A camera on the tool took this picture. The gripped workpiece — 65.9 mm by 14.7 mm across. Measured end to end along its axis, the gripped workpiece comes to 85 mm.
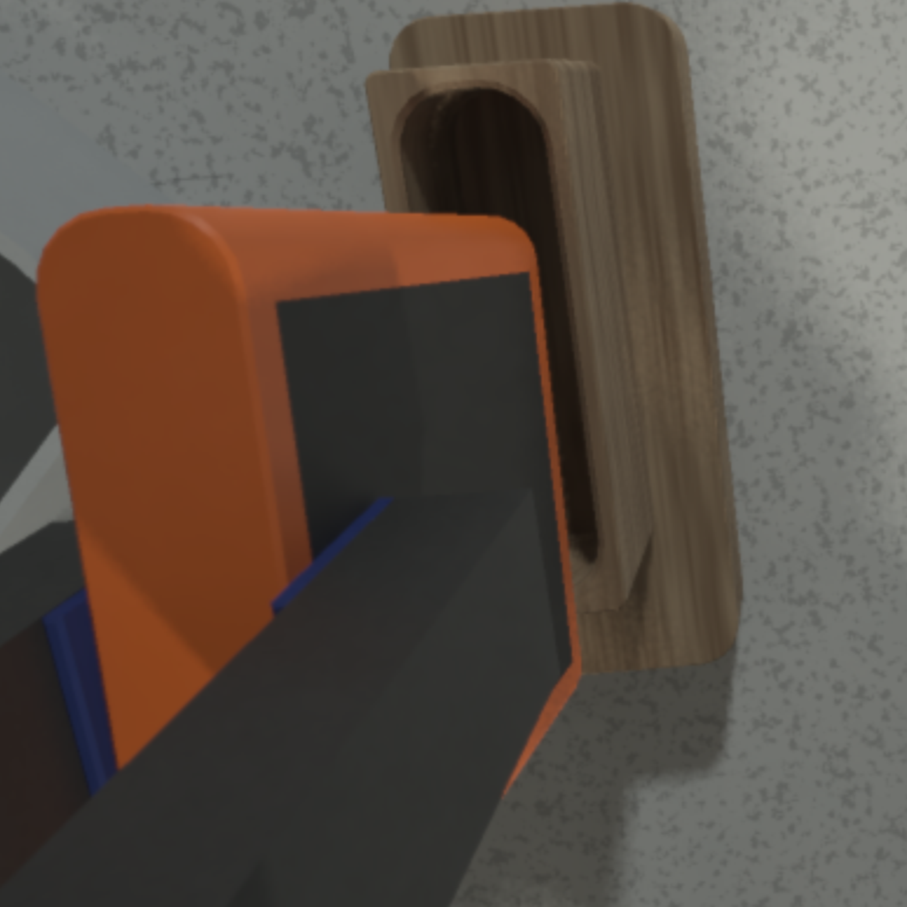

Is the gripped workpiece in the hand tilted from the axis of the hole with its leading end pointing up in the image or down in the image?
down

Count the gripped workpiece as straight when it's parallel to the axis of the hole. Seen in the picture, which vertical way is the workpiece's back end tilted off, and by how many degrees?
Up, 6°

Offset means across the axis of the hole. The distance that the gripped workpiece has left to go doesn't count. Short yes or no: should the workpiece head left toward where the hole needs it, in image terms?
Yes

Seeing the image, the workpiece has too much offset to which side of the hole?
The right

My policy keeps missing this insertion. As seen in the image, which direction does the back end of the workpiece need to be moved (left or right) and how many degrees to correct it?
Right, 2 degrees

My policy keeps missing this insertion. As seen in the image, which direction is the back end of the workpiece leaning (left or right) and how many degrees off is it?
Left, 2 degrees

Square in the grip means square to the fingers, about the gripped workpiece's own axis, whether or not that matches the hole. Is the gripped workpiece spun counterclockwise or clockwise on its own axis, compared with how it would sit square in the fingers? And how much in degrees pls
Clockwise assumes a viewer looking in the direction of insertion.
0 deg

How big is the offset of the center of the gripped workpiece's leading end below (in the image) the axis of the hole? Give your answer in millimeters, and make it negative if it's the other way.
13.6
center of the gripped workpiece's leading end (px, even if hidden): (505, 468)
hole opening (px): (501, 356)
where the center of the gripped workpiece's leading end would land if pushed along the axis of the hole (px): (517, 453)
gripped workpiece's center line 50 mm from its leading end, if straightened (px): (395, 606)
